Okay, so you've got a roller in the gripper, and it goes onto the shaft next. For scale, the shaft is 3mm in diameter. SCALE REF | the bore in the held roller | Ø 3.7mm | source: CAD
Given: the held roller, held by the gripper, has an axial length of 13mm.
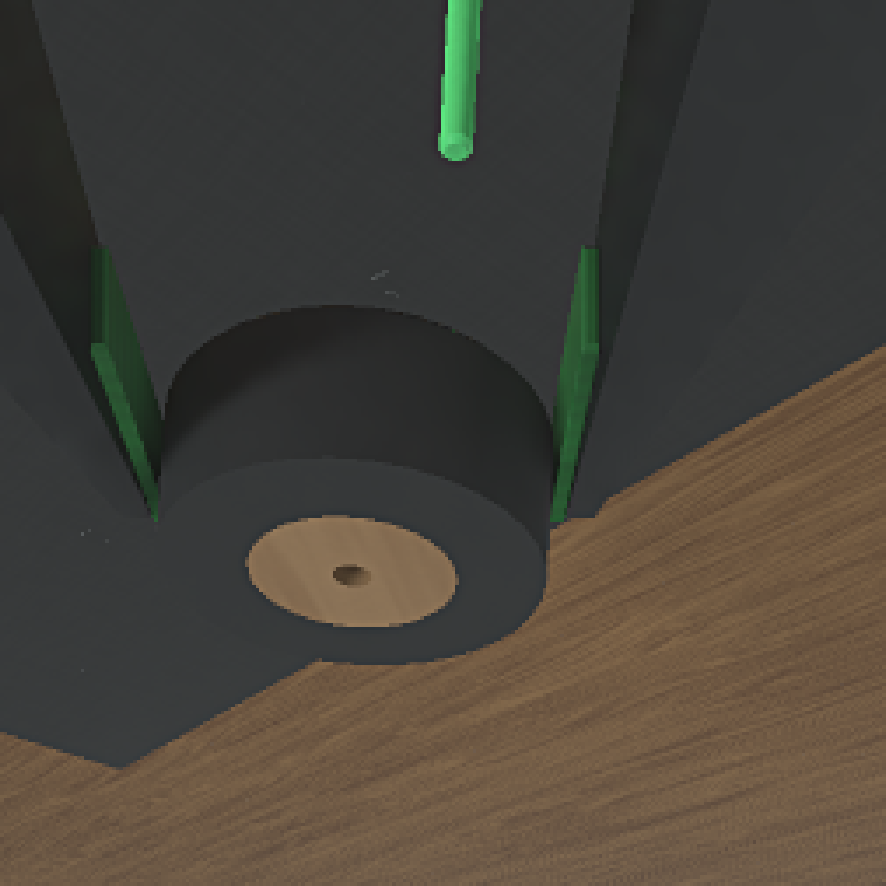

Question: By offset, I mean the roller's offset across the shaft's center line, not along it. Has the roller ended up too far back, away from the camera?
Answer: Yes

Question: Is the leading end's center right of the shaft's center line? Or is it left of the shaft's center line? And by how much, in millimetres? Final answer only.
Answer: left, 7 mm

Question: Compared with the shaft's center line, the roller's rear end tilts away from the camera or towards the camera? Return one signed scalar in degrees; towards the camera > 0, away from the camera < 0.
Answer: 0
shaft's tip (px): (455,152)
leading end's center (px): (360,437)
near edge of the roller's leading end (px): (362,298)
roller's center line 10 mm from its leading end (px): (354,542)
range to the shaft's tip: 15.9 cm
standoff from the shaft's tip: 26 mm
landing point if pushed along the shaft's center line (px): (377,174)
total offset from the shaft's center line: 8 mm
